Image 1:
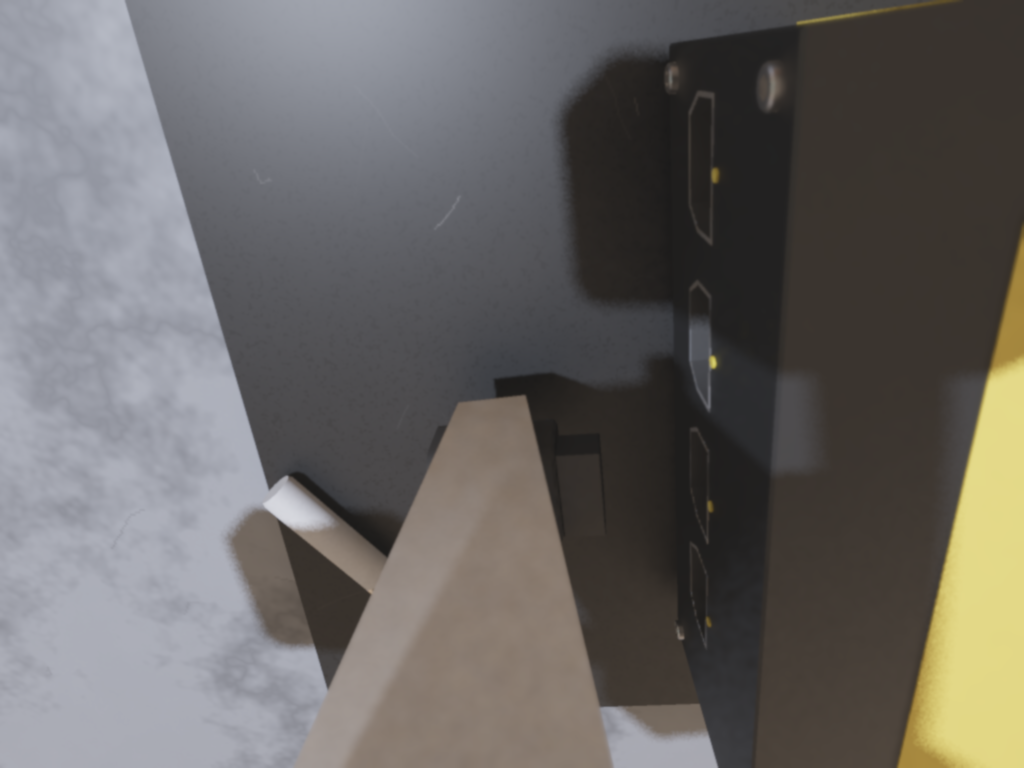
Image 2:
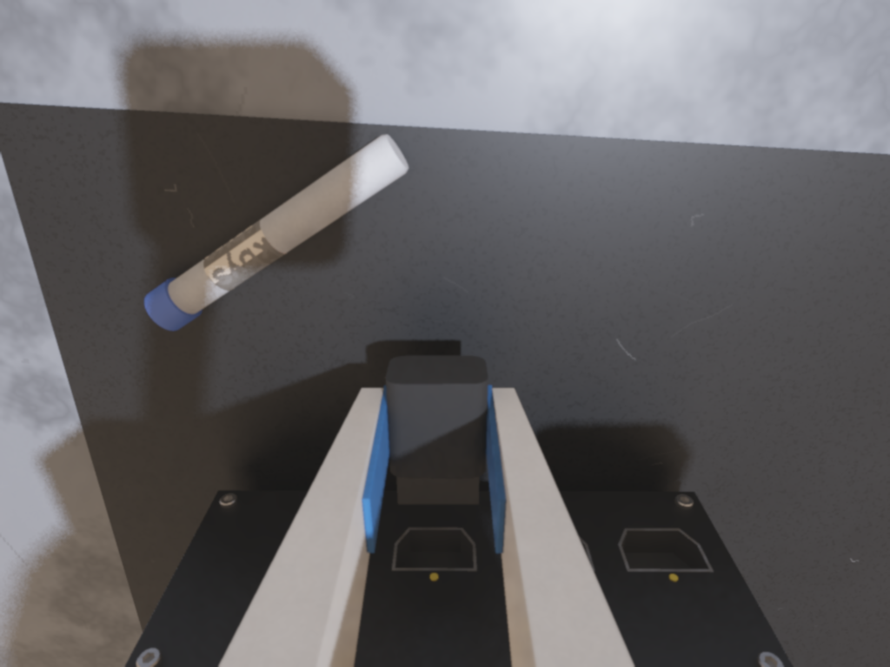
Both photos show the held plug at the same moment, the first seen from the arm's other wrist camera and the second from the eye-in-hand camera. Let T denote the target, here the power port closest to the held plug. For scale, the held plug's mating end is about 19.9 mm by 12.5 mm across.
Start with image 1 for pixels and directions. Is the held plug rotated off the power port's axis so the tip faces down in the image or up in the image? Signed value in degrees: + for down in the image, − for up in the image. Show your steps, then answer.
Tip at (602, 477)
10 mm back along its center line: (554, 479)
If it were straight, that would be at (554, 482)
The difference has a component of 2.6 px up in the image
At about 4.85 px/mm, that's 2.6 / 4.85 = 0.5 mm
Its rear end leans asin(0.5 / 10) = 3° that way, so its tip points down in the image
Answer: +3
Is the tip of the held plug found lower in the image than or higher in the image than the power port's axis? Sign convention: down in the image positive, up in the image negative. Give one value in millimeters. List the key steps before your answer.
Tip at (602, 477), power port at (698, 477)
Gap along the axis ≈ 19.2 mm
Pushed straight in, it lands at (696, 468)
Its miss has a component of 10.0 px up in the image
Scale that way ≈ 4.98 px/mm
Offset = 10.0 / 4.98 = 2.0 mm
Answer: -2.0
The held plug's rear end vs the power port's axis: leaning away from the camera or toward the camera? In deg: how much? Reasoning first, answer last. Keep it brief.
If it were straight, the held plug would be seen about 87° from end-on
It's seen about 91° from end-on
Its rear end leans 91 - 87 = 4° away from the camera, so its tip points toward the camera
Answer: away, 4°
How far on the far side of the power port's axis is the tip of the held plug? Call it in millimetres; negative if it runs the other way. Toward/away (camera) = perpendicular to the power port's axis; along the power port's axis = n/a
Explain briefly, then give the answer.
Image 1: tip at (602, 477), power port at (698, 477)
Image 2: tip at (438, 489), power port at (434, 548)
Let g be the gap along the axis, d the offset away from image 1's camera, and s the offset downward in image 1
s ≈ -2.0 mm
In image 1 it looks 19.0 mm out along the axis: 0.98 g + 0.2 d = 19.0
In image 2 it looks 1.3 mm across the axis (right is positive): -0.56 d - 0.83 s = 1.3
Solving: g = 19.3 mm, d = 0.6 mm
Answer: +0.6
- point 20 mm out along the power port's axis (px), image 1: (600, 487)
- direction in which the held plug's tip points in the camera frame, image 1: [0.99, -0.07, -0.15]
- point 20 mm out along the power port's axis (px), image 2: (433, 491)
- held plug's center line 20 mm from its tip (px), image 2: (437, 421)
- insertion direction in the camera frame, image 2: [0.01, 0.89, 0.45]
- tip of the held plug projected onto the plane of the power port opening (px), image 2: (439, 543)
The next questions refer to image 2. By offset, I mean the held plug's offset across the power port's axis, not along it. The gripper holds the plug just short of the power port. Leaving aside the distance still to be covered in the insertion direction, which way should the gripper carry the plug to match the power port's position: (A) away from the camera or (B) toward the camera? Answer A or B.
B
